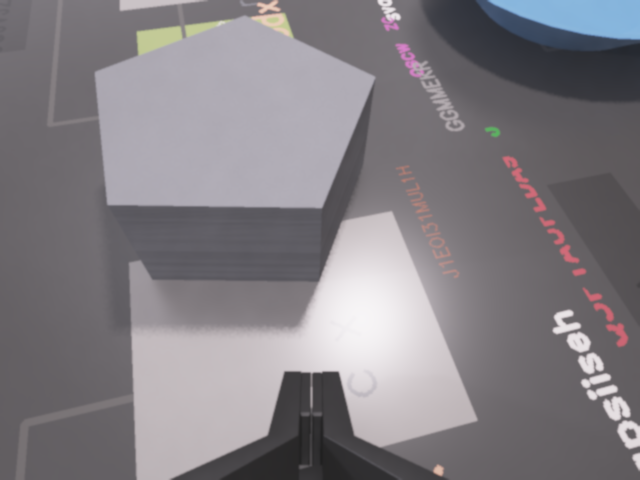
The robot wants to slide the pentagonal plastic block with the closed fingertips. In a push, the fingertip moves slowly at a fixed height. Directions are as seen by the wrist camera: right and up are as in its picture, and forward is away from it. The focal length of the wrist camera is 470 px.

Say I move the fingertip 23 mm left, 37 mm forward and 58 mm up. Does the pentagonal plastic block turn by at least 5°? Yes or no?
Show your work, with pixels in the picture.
The push goes from (311, 395) to (245, 189).
In the picture, it goes mostly up.
The center of mass is at (239, 152). Projected to the push's height, it's at (243, 176).
The push's line passes through the center of mass.
Pushing up, through the center of mass, slides it with almost no turn.
Answer: No

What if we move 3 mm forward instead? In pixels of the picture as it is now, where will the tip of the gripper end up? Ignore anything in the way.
(311, 391)

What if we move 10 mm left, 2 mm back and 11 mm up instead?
(271, 352)
